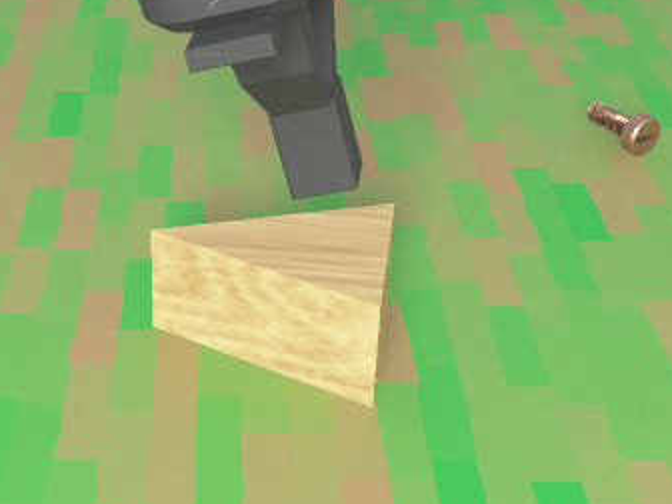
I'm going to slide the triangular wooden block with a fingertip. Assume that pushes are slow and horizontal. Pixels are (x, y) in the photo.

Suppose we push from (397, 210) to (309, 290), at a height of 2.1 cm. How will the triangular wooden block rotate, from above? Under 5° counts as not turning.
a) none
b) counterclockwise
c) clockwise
c
